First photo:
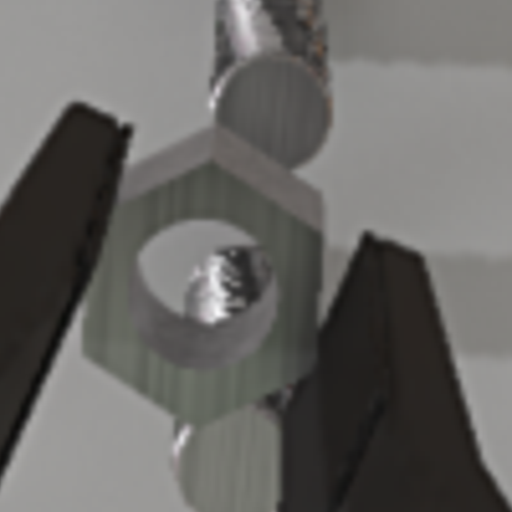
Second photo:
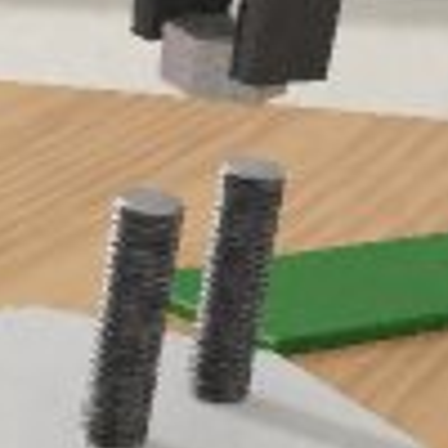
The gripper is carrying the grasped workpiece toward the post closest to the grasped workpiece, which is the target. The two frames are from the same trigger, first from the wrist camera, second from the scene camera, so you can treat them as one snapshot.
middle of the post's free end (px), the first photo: [271, 115]
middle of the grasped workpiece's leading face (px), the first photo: [208, 248]
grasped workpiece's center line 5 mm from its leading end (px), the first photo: [205, 275]
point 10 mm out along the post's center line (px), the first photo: [272, 154]
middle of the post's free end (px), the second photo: [255, 166]
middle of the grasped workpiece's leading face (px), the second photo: [222, 86]
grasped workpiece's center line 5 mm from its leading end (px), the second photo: [226, 53]
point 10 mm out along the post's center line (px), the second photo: [266, 101]
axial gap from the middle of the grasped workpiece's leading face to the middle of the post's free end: 12.1 mm
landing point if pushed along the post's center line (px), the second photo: [208, 165]
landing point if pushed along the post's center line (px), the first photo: [212, 194]
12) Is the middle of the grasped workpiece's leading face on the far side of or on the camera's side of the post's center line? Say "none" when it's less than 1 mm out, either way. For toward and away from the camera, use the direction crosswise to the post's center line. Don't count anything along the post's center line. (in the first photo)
far side
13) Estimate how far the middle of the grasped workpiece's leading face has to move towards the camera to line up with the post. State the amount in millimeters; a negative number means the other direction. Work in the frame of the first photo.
6.3
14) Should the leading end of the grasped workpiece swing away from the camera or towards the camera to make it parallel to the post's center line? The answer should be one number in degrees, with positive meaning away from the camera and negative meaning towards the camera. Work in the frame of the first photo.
1
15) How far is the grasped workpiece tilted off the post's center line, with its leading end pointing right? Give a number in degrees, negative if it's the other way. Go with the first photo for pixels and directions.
1
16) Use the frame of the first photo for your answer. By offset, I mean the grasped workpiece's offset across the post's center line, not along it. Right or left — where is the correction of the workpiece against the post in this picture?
Right
